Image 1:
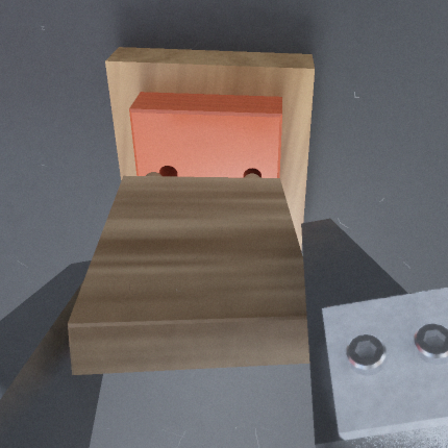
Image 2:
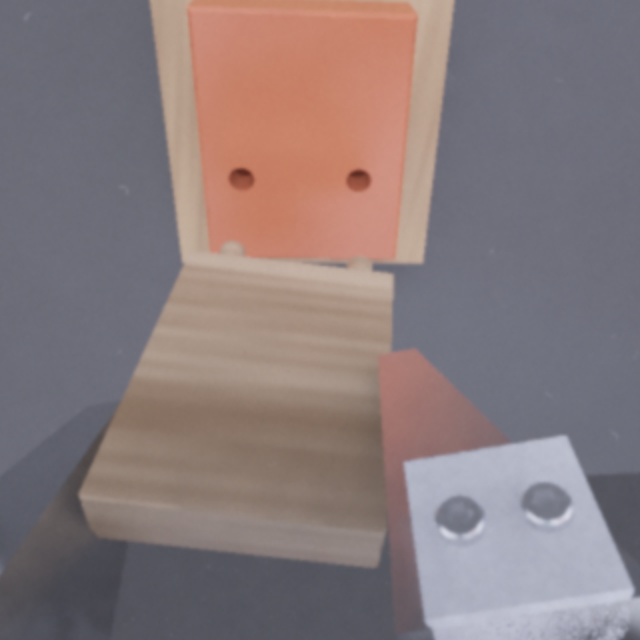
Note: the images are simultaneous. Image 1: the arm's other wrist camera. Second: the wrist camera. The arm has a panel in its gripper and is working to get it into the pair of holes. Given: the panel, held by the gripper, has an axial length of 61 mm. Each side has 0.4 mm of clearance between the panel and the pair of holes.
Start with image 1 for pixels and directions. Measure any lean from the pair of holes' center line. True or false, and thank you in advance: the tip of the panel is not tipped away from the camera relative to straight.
False
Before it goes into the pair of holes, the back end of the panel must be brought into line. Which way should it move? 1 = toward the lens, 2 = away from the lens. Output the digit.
2
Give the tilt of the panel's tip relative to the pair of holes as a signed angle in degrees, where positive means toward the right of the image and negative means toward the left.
-6°
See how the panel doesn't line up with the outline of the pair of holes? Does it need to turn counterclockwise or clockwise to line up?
counterclockwise
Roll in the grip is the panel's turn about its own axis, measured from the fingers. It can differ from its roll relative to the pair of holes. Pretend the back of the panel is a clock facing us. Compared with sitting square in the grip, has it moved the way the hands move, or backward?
It has moved the way the hands move, 16°.
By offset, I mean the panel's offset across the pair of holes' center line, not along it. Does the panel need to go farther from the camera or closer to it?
Farther from the camera, by 9 mm.
